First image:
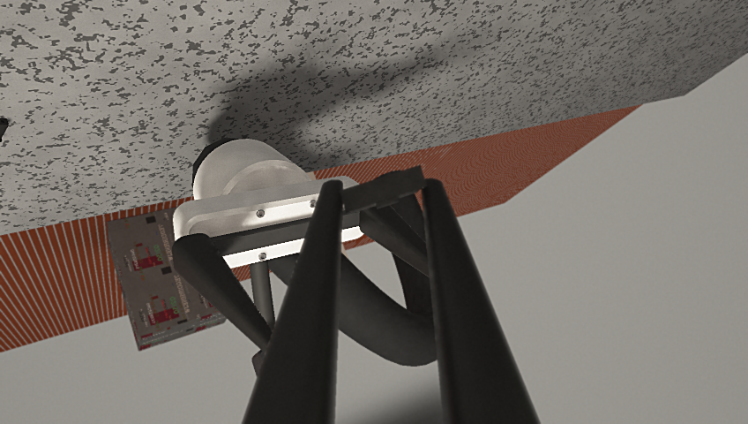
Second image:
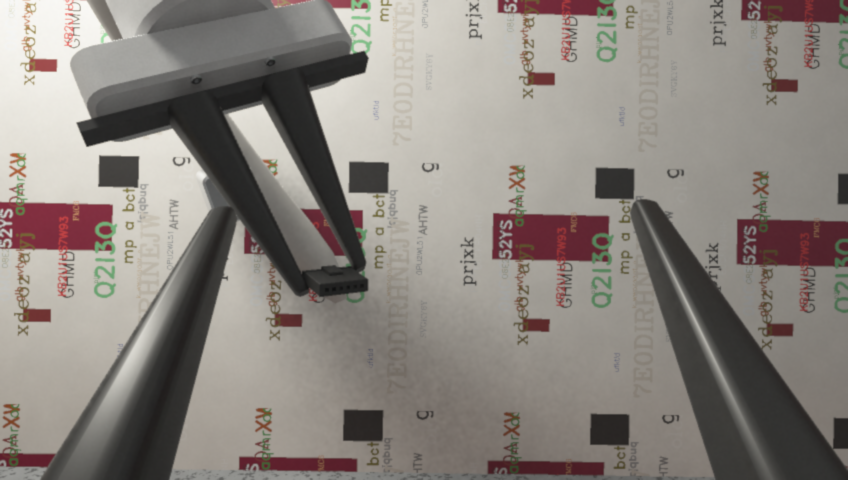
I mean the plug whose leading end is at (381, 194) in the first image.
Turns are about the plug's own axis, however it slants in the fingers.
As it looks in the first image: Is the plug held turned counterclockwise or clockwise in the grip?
Counterclockwise
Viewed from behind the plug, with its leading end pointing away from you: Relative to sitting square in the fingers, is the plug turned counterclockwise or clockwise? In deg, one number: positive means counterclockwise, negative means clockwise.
16.9
